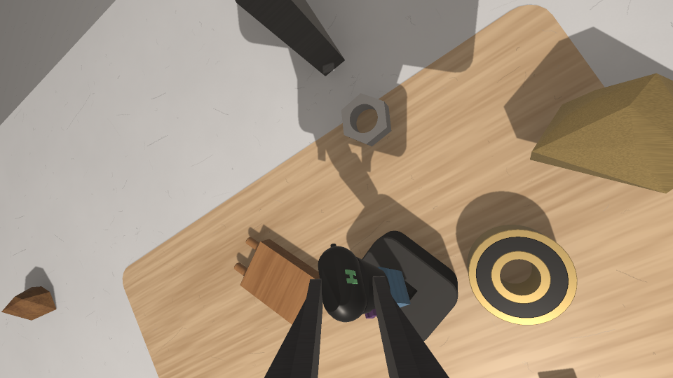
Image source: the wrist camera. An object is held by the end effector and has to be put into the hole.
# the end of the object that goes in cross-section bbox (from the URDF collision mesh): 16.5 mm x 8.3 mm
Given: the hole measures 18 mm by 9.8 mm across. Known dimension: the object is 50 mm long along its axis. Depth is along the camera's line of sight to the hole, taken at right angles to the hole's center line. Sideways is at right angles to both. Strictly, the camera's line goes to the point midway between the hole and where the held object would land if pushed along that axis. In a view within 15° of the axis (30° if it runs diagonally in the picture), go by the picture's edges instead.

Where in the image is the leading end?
(399,289)

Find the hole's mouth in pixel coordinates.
(397,286)

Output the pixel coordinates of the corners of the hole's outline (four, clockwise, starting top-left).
(389,267), (417,290), (406,304), (378,281)

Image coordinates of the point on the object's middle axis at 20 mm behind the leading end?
(374,286)

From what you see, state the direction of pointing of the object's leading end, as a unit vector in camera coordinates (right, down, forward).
[0.71, 0.28, 0.65]

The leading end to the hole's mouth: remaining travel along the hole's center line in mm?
5 mm

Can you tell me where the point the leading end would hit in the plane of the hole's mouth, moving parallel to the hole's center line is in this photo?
(401,286)

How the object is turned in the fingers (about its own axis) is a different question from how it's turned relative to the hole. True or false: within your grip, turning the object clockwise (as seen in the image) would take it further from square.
False

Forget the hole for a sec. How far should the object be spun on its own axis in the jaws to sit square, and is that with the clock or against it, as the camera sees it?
10 degrees with the clock

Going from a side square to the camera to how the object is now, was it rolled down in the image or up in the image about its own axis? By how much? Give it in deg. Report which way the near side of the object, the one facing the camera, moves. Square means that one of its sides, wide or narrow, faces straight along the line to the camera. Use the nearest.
Up, 23 deg

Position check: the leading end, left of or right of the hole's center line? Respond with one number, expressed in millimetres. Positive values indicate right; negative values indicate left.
2

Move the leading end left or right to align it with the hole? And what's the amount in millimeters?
Left, 2 mm

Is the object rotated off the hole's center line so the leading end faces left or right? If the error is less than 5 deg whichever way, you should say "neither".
Right

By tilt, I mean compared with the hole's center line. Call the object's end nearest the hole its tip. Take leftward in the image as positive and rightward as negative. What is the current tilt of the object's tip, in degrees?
-32°

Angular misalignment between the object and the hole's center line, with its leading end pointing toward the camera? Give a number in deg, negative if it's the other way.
-4

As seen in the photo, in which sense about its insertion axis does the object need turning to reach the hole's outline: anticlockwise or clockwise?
anticlockwise

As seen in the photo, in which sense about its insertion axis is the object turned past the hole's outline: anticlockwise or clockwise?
clockwise

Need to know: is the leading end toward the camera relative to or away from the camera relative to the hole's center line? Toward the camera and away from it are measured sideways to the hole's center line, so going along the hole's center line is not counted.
Toward

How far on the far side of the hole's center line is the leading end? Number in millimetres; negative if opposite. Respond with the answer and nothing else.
-1
